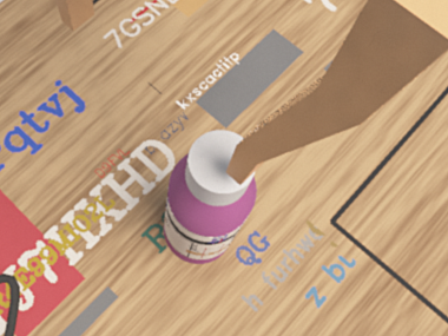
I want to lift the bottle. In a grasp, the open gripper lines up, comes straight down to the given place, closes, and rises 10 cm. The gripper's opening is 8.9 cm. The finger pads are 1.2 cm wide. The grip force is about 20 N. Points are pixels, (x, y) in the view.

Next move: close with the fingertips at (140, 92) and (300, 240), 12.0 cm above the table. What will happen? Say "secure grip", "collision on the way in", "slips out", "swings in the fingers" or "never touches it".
never touches it
